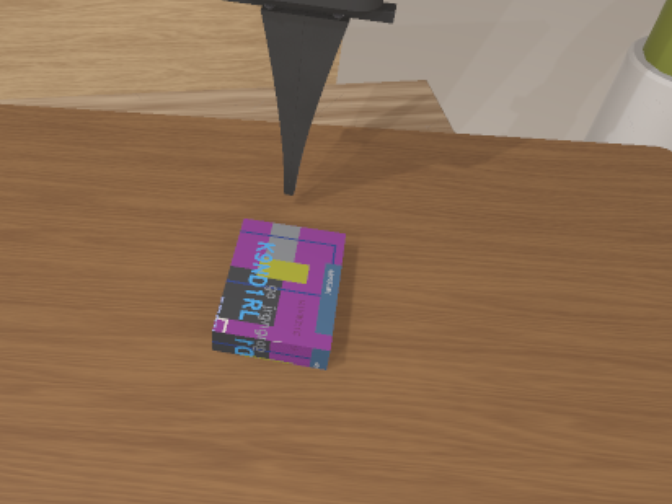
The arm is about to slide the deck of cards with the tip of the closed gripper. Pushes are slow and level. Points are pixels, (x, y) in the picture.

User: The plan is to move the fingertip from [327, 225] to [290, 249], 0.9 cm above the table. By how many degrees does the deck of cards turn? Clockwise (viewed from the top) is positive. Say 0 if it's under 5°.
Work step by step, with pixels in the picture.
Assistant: In the picture, it goes mostly left.
The center of mass is at [282, 289].
The push's line passes above the center of mass.
Pushing left, above the center of mass, turns it counterclockwise.
Answer: -7
